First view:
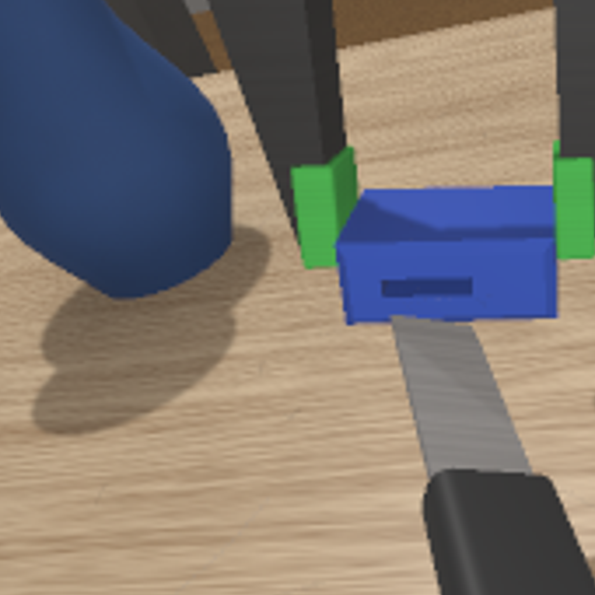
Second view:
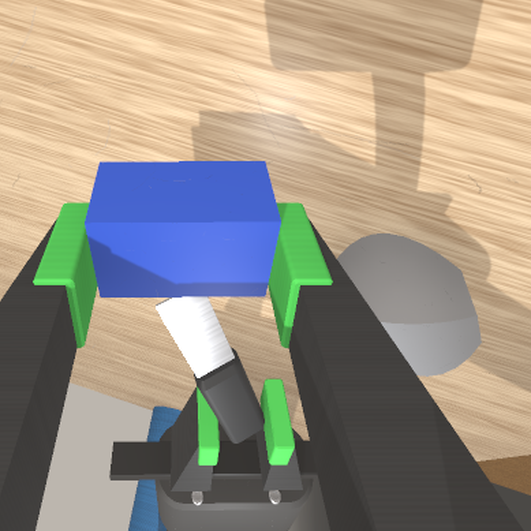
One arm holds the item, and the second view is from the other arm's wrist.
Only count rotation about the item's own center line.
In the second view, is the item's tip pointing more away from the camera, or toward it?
toward
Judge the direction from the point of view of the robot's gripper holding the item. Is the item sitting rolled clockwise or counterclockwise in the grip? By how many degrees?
18 degrees clockwise
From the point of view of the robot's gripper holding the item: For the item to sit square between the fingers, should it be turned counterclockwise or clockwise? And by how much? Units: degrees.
18 degrees counterclockwise
